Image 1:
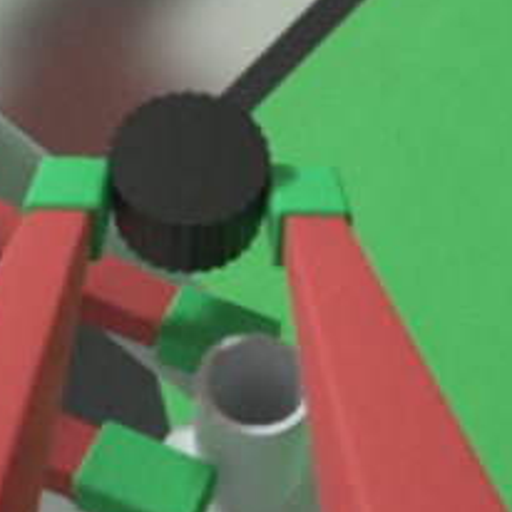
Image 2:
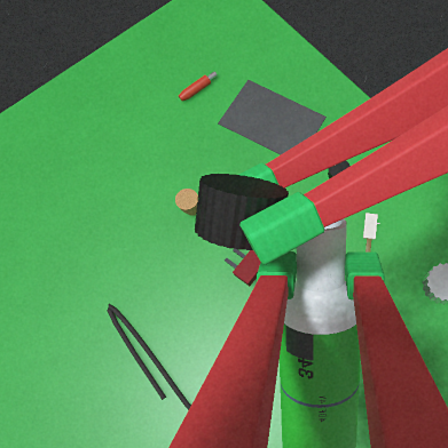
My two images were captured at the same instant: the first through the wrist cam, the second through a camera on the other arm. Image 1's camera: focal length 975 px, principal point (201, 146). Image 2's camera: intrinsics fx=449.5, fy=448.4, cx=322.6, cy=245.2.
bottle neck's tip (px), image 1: (255, 382)
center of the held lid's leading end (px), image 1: (188, 207)
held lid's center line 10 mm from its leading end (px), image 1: (189, 167)
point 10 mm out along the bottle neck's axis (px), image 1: (261, 334)
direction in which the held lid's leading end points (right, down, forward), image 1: [-0.02, 0.58, 0.82]
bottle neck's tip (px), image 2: (321, 221)
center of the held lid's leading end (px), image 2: (238, 234)
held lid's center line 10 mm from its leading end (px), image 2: (243, 196)
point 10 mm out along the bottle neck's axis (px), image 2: (321, 188)
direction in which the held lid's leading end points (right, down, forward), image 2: [-0.19, 0.92, 0.33]
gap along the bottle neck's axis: 3.2 mm
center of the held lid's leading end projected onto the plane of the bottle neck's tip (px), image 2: (239, 245)
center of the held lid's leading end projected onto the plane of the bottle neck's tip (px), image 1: (188, 222)
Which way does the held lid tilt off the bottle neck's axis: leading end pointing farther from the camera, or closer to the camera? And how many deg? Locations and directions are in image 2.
3° closer
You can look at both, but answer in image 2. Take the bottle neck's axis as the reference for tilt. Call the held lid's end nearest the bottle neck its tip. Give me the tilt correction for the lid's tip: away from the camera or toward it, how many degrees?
Away from the camera, 3°
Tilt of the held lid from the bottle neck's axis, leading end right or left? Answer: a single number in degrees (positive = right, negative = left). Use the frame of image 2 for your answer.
-11
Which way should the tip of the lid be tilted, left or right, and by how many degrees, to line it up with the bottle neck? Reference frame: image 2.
Right, 11 degrees
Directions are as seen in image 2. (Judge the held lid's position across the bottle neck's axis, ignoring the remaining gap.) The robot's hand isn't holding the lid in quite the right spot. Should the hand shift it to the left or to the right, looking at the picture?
It should shift it to the right.
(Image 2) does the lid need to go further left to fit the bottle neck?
no
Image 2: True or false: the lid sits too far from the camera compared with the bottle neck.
False
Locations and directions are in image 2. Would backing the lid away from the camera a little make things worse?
No
